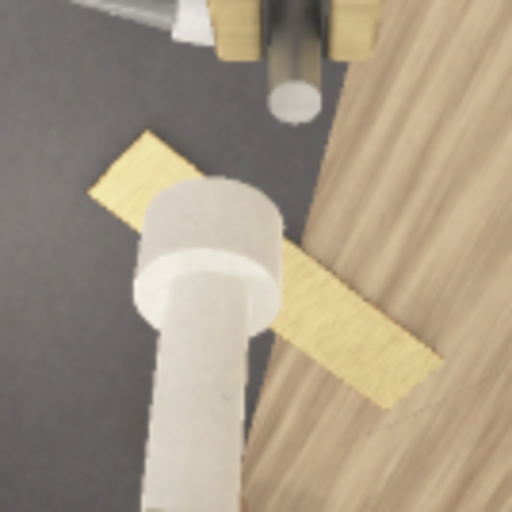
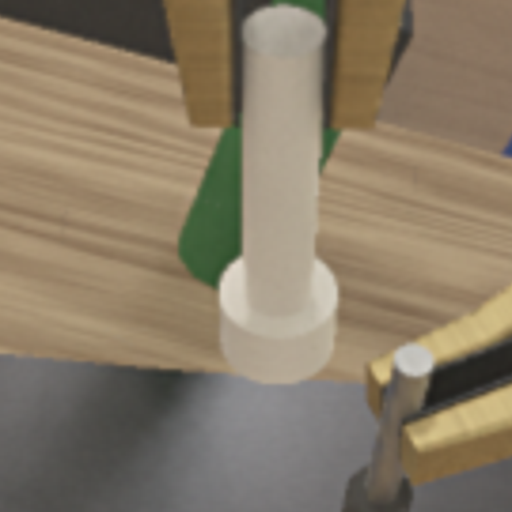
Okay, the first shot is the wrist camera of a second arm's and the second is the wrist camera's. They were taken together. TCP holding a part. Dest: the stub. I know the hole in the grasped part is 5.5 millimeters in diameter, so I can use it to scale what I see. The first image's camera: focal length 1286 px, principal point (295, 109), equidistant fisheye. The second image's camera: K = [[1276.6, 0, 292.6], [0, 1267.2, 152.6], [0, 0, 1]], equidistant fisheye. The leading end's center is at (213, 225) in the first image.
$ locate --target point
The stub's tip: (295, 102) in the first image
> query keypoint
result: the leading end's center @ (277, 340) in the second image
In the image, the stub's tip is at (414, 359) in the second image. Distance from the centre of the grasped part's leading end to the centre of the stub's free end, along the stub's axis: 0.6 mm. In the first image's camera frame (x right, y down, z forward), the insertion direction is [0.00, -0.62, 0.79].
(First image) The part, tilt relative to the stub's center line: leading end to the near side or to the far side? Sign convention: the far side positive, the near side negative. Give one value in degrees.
-3
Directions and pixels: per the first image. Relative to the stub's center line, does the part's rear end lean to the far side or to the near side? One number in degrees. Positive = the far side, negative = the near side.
3
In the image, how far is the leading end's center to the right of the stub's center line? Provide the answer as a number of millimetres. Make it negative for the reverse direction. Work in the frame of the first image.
-8
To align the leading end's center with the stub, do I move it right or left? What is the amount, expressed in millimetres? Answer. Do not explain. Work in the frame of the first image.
right, 8 mm
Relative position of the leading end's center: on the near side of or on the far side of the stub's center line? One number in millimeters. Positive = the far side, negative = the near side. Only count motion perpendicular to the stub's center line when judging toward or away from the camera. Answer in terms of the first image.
16
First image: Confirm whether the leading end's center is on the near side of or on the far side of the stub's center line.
far side
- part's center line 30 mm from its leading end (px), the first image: (192, 470)
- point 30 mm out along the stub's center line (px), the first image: (295, 337)
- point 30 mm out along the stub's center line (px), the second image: (453, 199)
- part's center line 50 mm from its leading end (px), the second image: (283, 36)
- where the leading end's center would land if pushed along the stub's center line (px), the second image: (277, 343)
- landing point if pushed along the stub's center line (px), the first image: (213, 221)
